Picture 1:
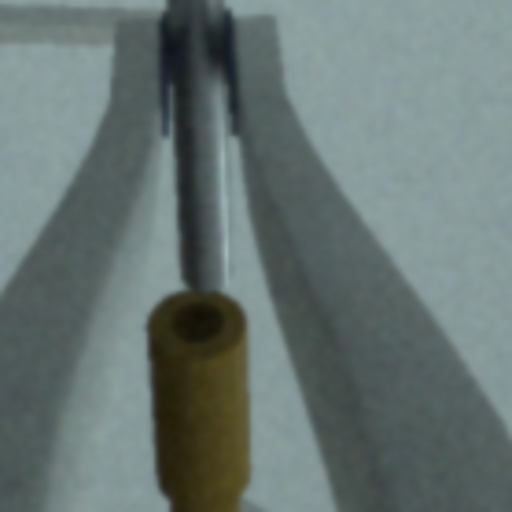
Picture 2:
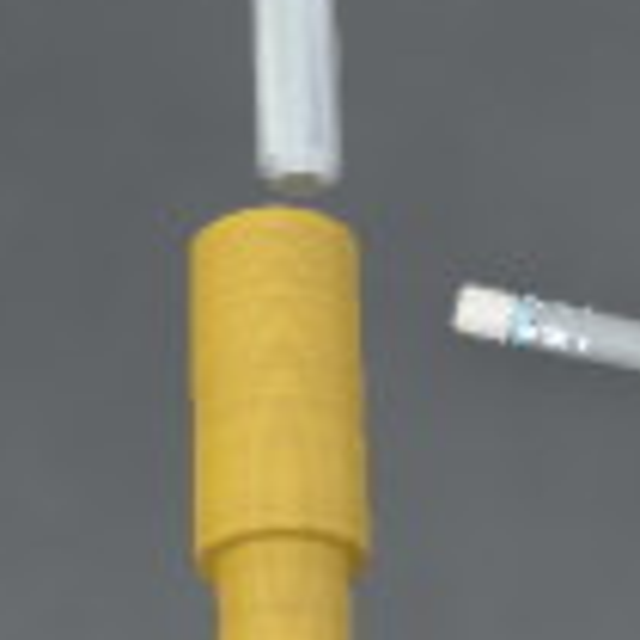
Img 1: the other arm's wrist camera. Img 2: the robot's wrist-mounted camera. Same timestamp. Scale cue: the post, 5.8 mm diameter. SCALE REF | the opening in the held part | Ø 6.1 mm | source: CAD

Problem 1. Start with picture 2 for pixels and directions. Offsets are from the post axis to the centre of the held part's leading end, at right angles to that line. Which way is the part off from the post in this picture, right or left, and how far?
Left, 1.9 mm

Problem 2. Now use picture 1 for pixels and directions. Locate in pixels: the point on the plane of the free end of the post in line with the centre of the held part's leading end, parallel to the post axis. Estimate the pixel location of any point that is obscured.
(195, 295)

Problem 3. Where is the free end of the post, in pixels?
(206, 281)

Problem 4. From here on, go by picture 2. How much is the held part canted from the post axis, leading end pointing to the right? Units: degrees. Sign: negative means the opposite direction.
0

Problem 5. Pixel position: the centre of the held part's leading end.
(273, 246)

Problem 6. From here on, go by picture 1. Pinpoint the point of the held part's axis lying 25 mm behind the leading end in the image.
(204, 484)

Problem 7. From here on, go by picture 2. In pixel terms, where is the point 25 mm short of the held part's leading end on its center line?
(283, 592)

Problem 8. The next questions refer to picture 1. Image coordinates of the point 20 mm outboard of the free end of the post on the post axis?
(212, 414)

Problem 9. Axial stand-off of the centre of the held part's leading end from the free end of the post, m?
0.0039 m

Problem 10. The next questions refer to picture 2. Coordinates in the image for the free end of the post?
(300, 184)

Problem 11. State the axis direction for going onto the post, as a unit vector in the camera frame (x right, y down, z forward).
[-0.02, -0.90, 0.44]

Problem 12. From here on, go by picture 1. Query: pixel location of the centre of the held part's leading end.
(196, 322)

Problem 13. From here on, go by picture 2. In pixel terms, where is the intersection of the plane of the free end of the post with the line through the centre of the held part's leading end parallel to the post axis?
(272, 196)

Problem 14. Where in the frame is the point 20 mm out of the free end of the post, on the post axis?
(309, 454)

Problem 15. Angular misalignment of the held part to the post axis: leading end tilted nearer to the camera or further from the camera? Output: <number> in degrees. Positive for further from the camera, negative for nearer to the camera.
0

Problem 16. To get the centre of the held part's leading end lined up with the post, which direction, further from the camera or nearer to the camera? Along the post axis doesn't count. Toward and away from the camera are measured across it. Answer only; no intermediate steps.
nearer

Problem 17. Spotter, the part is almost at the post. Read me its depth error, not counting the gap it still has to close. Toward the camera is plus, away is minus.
-1.5 mm

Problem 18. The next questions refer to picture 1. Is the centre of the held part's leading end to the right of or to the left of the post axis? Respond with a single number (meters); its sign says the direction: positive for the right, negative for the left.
-0.0013

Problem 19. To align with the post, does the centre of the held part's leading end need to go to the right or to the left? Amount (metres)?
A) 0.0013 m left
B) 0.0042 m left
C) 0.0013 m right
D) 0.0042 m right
C
